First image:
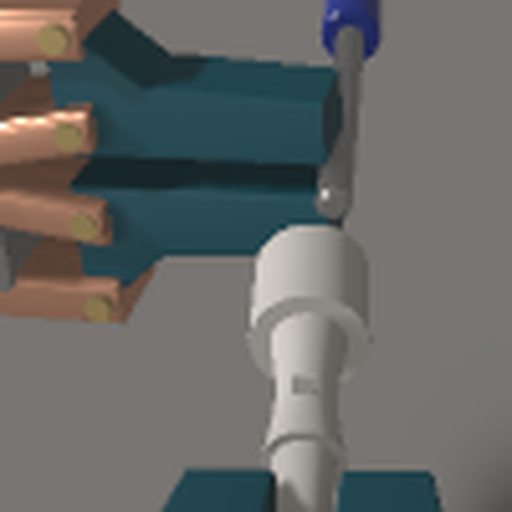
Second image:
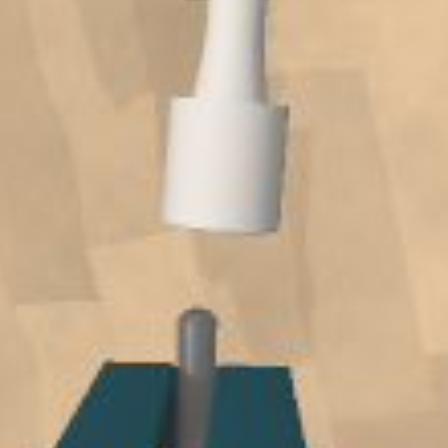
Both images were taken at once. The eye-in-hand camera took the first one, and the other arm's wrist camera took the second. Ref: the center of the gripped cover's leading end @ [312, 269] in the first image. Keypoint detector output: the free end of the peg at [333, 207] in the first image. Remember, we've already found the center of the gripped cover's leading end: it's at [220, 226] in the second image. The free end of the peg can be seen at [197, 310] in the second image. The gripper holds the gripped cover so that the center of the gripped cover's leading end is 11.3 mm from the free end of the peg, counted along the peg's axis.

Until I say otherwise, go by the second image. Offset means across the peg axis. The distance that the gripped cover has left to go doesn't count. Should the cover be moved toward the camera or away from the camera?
away from the camera
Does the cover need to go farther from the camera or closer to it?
Farther from the camera, by 2.5 mm.
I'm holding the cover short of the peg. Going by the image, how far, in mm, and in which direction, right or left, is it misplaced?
2.7 mm, right
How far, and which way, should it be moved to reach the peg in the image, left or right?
2.7 mm left
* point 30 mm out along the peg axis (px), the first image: [320, 335]
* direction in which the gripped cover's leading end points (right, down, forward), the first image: [0.00, -0.61, 0.79]
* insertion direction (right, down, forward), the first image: [0.03, -0.56, 0.83]
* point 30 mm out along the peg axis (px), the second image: [201, 74]
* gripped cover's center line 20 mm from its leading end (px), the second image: [232, 65]
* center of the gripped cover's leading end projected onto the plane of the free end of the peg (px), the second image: [218, 315]
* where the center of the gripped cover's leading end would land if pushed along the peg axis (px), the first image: [317, 225]
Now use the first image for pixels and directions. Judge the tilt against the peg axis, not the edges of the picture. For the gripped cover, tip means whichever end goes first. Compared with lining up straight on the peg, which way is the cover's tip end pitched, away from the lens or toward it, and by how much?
Toward the lens, 3°
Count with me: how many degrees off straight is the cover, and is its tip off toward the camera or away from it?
3 degrees, toward the camera.
